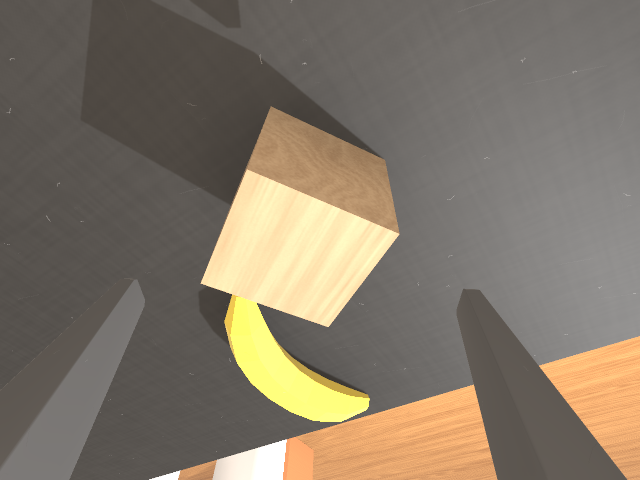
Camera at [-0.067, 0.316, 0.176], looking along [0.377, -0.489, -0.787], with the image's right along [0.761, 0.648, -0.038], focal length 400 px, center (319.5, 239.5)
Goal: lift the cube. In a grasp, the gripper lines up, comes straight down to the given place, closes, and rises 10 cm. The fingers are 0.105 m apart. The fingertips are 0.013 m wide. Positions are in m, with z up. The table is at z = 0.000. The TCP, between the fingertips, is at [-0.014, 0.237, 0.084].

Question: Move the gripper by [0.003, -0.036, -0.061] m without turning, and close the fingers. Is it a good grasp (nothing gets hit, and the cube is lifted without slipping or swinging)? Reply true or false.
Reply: false

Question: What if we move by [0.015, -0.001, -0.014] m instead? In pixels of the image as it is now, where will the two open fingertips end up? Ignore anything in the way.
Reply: [191, 284] and [474, 292]

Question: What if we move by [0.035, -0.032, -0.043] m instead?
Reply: [214, 296] and [429, 302]

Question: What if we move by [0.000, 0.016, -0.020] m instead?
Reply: [182, 226] and [483, 234]

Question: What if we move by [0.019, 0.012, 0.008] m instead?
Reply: [203, 316] and [535, 327]
